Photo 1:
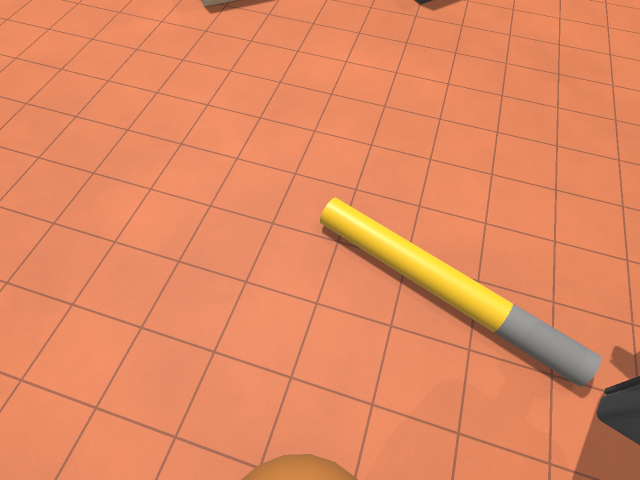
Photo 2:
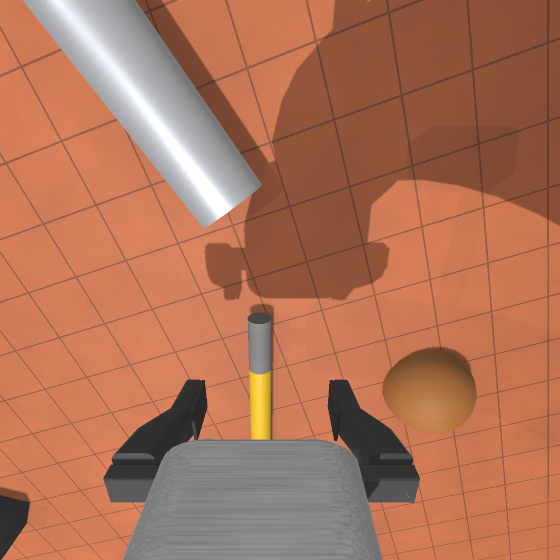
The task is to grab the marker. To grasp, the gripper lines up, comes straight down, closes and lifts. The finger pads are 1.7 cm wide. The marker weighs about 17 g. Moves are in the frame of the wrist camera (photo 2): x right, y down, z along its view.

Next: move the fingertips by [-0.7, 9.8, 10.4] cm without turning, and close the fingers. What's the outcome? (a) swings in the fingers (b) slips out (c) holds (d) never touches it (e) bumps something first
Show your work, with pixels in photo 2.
Open fingertips: [228, 464] and [300, 464]
Their height above the table: 0.8 cm
Way in: clear.
The fingers overlap it by 0.8 cm from their tips.
Width at the pads: 1.5 cm
Once gripped, the pads press on it about 5° from head-on.
Weight: about 17 g
Center of mass: [260, 399], 6.7 cm horizontally from the middle of where it's gripped
The pads can hold that.
Answer: c

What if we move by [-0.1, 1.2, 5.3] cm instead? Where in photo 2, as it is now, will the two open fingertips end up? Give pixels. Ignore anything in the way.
[223, 382] and [313, 382]

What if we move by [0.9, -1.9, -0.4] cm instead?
[223, 356] and [348, 356]

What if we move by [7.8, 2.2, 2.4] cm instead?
[351, 416] and [457, 416]

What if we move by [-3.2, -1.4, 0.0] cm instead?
[141, 365] and [263, 365]

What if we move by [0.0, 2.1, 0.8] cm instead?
[210, 426] and [325, 426]

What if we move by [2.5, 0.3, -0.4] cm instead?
[255, 401] and [380, 401]

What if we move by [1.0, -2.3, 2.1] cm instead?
[232, 339] and [339, 339]

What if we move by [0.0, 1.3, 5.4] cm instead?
[225, 383] and [315, 383]
